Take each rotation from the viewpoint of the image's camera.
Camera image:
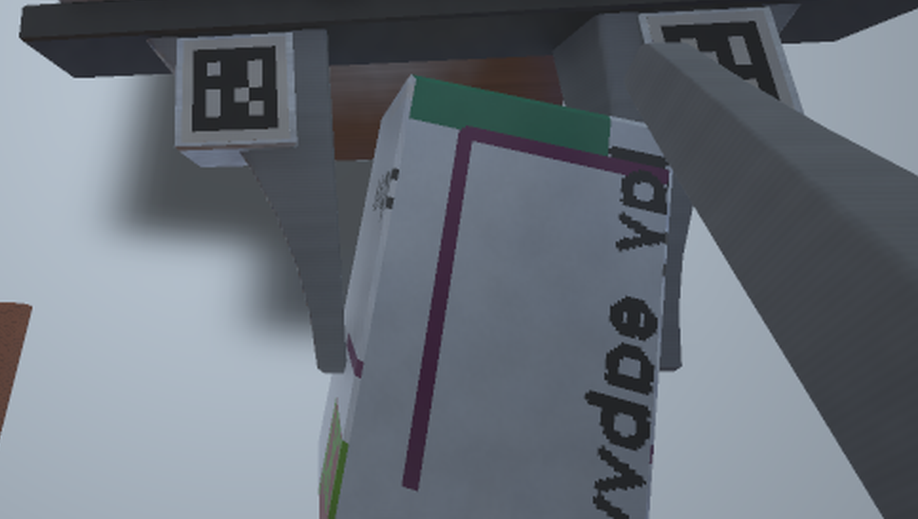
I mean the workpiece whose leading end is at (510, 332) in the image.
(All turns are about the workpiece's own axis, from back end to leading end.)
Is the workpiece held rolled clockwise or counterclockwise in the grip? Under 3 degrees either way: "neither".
clockwise
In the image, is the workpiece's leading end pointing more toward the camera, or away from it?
toward
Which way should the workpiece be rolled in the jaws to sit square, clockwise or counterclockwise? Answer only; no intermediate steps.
counterclockwise
